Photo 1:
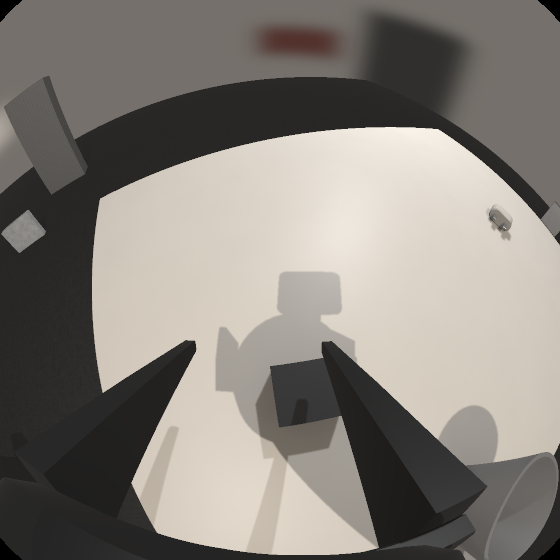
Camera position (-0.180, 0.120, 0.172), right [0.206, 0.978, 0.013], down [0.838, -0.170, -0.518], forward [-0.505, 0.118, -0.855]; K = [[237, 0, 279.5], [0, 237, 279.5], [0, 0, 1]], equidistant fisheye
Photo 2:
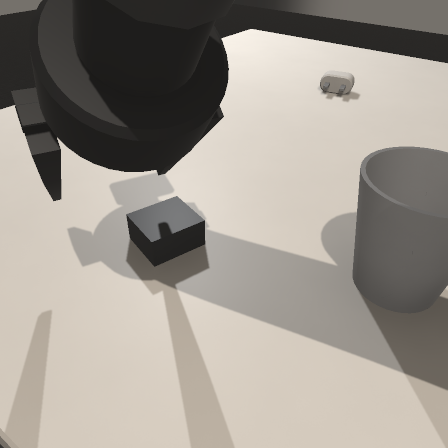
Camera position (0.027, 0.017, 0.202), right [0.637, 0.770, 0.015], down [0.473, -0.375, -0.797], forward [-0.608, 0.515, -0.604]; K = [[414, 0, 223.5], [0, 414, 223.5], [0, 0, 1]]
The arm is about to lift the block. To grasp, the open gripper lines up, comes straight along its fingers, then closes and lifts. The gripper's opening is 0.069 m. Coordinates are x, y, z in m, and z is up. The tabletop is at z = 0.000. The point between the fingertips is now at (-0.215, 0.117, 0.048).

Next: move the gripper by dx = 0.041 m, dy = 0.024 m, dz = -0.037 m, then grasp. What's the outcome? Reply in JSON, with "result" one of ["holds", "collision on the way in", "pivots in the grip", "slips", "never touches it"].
{"result": "holds"}

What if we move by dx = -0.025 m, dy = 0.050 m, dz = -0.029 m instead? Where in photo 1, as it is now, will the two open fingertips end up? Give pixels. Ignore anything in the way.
(276, 310) and (369, 308)

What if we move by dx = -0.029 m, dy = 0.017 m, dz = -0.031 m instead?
(229, 314) and (325, 314)

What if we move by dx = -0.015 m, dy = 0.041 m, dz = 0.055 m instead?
(255, 248) and (420, 251)

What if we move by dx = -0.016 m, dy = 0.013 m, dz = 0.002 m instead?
(214, 313) and (336, 312)

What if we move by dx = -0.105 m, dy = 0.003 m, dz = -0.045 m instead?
(209, 248) and (283, 247)

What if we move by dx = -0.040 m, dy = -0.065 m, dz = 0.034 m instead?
(80, 273) and (177, 271)

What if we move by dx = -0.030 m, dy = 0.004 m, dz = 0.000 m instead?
(199, 296) and (313, 296)
